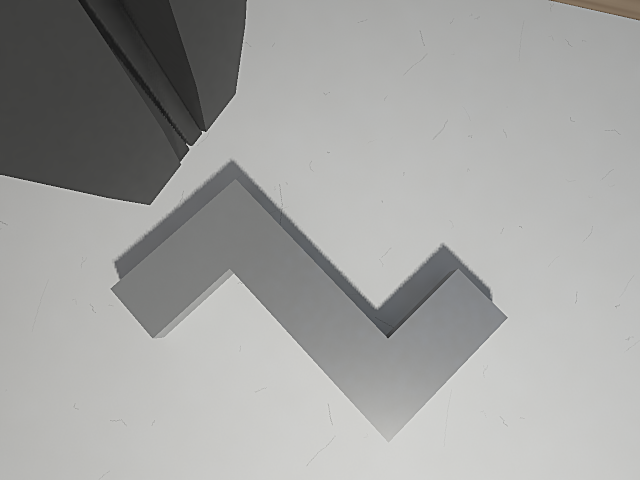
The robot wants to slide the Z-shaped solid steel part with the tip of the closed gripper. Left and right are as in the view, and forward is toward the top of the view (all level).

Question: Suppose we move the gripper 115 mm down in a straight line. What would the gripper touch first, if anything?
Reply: Nothing
